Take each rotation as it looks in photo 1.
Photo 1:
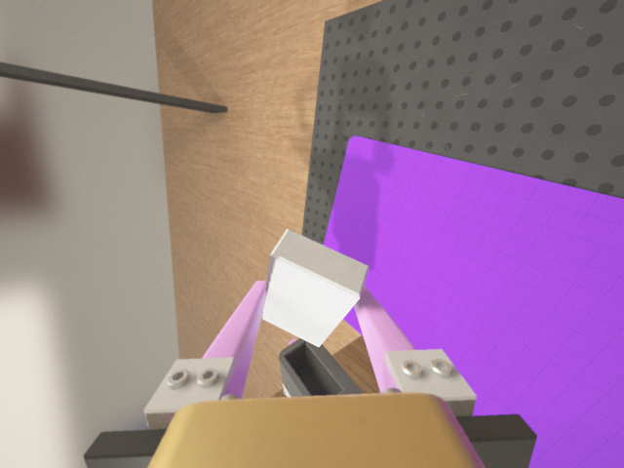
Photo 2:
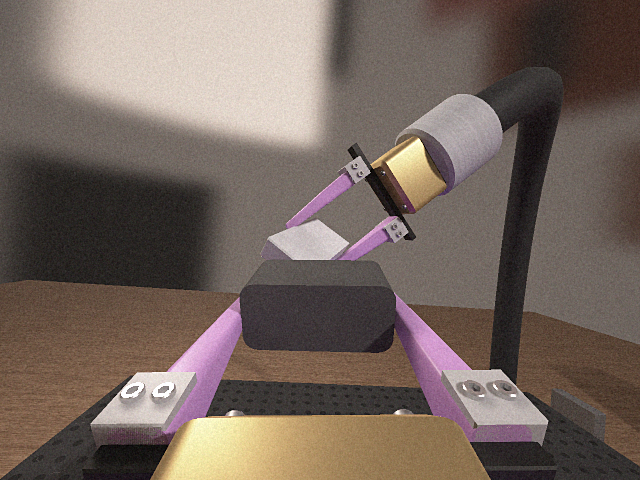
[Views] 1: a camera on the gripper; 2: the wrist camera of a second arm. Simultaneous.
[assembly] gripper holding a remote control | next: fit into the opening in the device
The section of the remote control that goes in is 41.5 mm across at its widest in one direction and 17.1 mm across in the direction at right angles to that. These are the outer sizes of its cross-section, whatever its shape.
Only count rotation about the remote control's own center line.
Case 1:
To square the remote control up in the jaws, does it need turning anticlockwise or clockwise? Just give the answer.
Anticlockwise
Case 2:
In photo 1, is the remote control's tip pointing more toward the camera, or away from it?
Away
